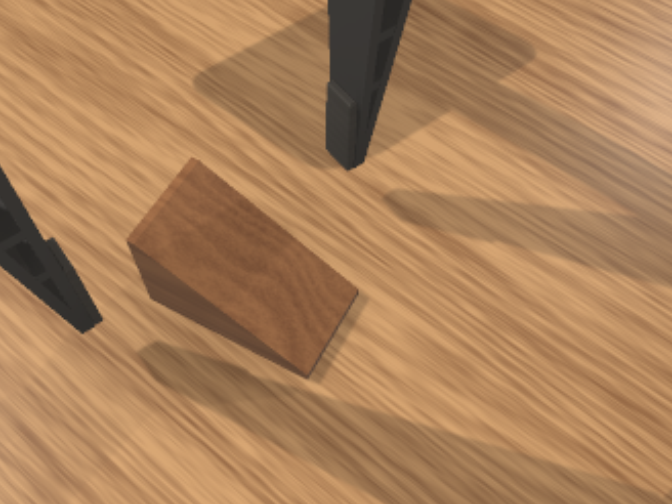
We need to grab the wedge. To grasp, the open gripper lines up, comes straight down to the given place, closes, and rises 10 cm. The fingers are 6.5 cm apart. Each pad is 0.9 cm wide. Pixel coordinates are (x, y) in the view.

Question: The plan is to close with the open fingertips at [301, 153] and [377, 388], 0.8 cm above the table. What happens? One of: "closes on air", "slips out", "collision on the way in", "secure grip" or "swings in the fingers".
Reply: slips out
